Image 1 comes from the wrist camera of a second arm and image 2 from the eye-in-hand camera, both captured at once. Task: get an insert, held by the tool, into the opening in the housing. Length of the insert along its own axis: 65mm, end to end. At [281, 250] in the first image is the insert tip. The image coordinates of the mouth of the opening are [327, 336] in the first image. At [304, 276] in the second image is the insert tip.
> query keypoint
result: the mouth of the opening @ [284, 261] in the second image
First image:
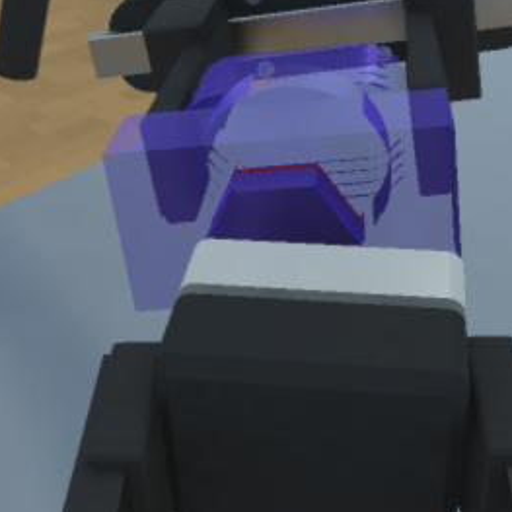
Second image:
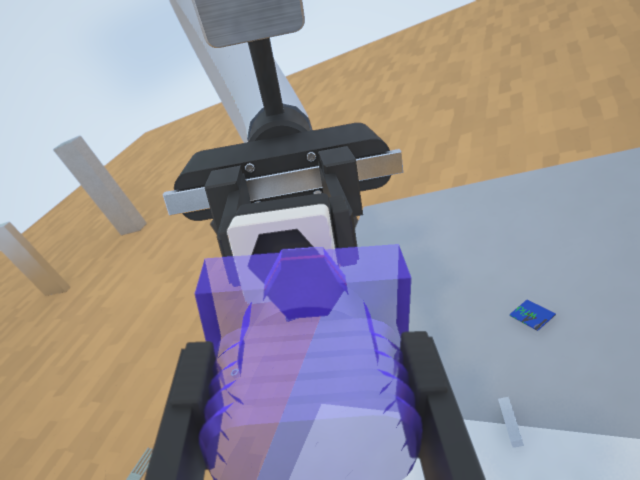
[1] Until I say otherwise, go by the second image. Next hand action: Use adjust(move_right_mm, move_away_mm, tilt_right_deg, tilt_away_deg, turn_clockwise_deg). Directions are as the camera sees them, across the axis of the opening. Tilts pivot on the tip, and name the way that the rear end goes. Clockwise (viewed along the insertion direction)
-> adjust(-7.5, 4.6, -6, -5, -6)
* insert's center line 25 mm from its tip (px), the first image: [292, 180]
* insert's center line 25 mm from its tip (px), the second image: [307, 328]
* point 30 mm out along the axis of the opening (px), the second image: [274, 307]
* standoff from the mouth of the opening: 17 mm
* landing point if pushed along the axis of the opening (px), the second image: [307, 253]
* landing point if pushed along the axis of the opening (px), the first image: [265, 321]
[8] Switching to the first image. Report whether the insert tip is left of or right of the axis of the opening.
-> left
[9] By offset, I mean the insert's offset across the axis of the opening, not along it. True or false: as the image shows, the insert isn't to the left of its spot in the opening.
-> False
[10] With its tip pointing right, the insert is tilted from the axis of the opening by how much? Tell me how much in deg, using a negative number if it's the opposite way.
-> 2
